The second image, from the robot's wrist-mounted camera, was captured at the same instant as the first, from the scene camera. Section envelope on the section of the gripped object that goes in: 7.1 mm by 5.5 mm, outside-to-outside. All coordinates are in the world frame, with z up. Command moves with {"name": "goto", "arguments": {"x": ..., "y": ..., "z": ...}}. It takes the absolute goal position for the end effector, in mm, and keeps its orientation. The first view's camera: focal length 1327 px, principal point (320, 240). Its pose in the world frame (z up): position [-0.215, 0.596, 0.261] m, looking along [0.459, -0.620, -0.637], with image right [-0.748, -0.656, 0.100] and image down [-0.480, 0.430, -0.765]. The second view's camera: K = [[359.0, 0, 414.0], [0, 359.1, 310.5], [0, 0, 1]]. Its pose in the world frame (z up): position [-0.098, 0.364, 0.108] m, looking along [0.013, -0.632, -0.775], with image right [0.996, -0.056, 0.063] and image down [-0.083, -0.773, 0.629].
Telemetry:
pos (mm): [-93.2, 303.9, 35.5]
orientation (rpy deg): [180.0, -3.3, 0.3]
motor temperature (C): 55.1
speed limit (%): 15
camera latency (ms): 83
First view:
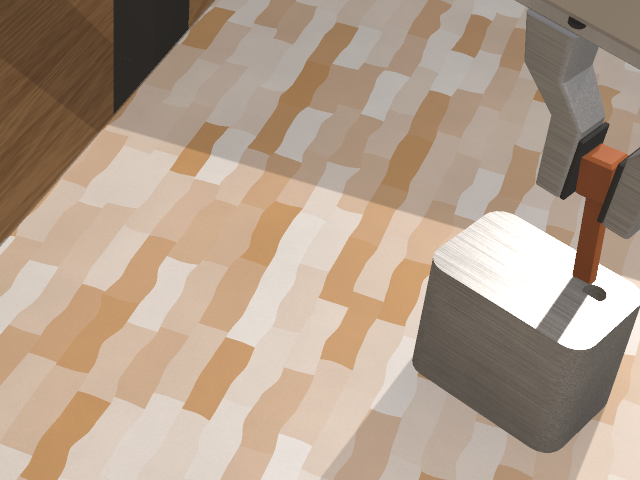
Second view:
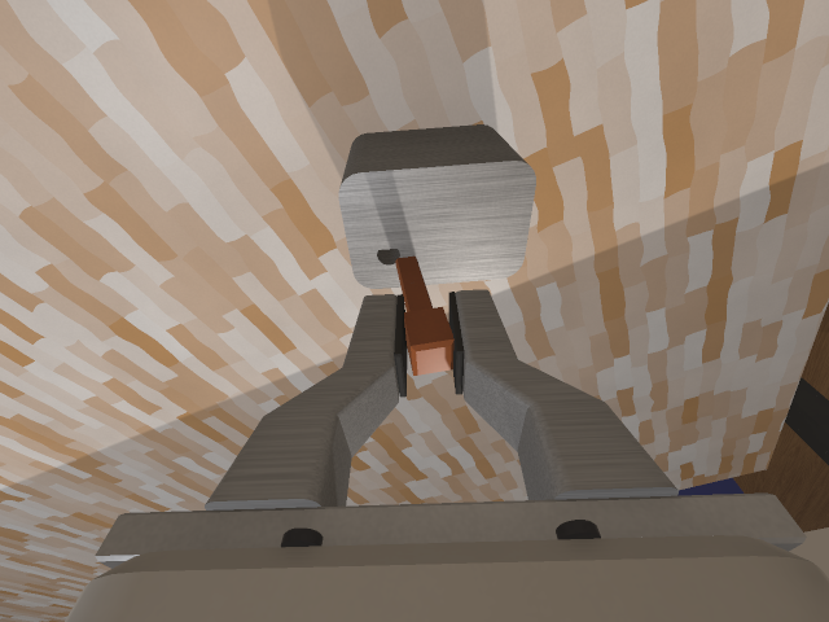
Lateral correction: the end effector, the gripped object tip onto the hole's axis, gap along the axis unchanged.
{"name": "goto", "arguments": {"x": -98.7, "y": 306.3, "z": 35.5}}
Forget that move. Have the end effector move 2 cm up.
{"name": "goto", "arguments": {"x": -93.2, "y": 303.9, "z": 55.5}}
